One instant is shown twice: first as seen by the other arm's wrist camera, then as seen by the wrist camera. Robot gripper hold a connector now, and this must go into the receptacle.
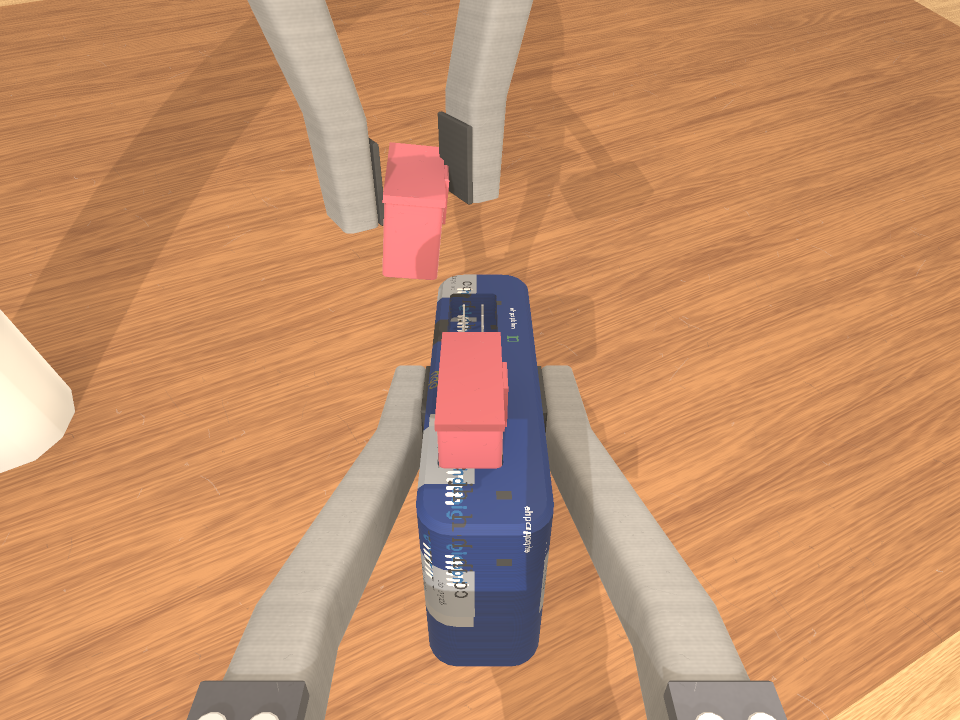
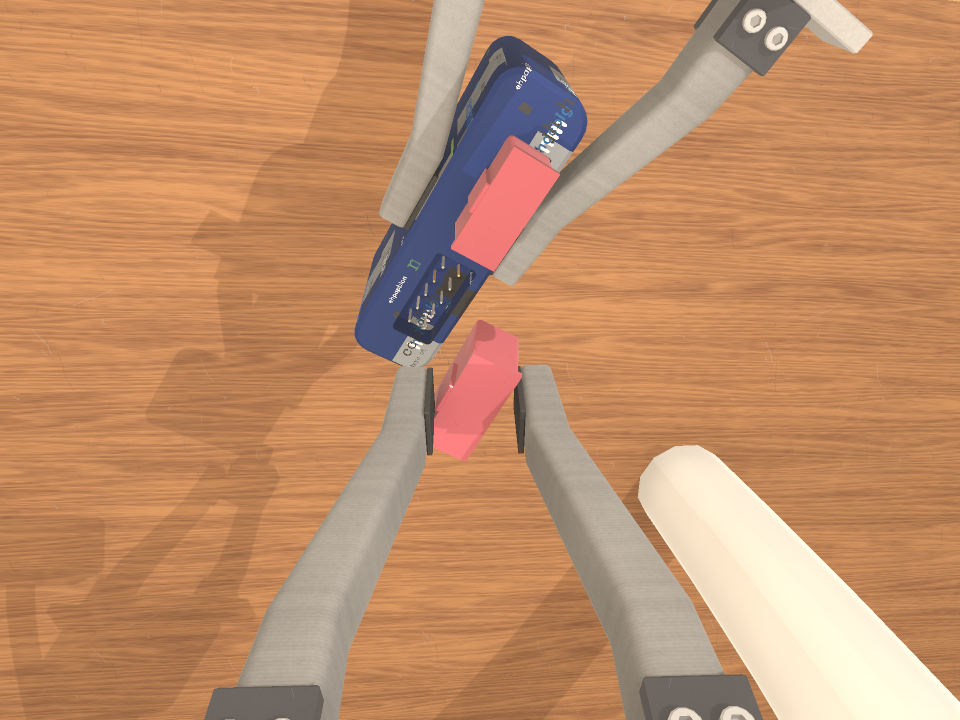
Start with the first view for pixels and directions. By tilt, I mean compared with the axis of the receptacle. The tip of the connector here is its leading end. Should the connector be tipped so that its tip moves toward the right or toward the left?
Its tip should move toward the right.

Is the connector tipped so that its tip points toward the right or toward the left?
Its tip points toward the left.

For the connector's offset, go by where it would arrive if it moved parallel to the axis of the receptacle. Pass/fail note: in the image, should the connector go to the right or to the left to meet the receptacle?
To the right

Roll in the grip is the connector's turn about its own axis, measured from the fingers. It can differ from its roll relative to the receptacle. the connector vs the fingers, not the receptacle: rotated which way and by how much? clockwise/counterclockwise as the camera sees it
clockwise, 28°

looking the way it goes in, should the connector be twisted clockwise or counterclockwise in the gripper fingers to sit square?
counterclockwise

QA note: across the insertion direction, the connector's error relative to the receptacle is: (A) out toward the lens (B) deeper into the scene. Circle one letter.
B

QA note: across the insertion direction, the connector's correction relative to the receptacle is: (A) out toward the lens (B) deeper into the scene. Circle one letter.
A

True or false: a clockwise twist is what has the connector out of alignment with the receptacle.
False

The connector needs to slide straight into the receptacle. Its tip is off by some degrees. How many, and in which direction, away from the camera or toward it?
2 degrees, away from the camera.

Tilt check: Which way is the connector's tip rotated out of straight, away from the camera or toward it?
The tip is rotated 2° away from the camera.
